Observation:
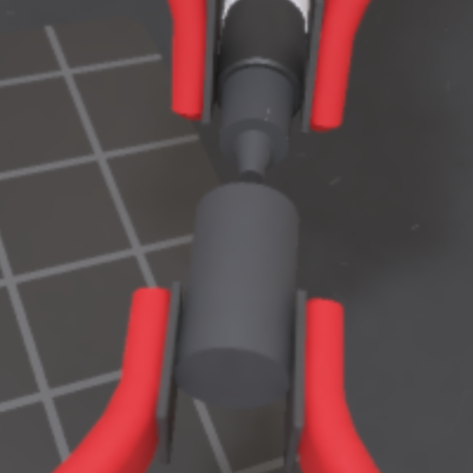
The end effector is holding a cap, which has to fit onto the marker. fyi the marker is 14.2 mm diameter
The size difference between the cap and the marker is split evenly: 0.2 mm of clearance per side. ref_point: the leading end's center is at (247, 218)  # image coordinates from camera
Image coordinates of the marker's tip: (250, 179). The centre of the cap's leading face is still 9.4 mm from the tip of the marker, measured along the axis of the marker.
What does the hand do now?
It's lined up and straight, so guide it straight on.
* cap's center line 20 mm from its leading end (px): (238, 311)
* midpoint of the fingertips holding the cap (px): (237, 314)
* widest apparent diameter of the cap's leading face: 103 px
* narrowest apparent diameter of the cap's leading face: 69 px
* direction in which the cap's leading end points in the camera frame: [0.07, -0.85, 0.53]
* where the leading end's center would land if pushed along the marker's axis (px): (250, 179)
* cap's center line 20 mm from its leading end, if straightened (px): (238, 311)
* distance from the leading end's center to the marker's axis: 0.0 mm
